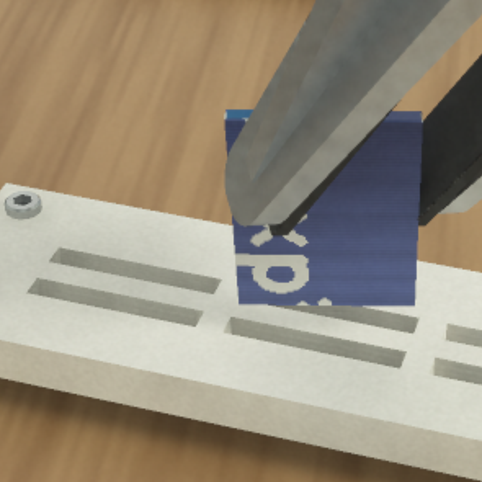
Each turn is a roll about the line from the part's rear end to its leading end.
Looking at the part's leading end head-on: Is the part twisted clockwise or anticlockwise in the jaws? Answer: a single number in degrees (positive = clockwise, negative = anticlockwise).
-26
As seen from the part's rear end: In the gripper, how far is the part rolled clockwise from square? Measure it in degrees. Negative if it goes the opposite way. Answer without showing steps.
26
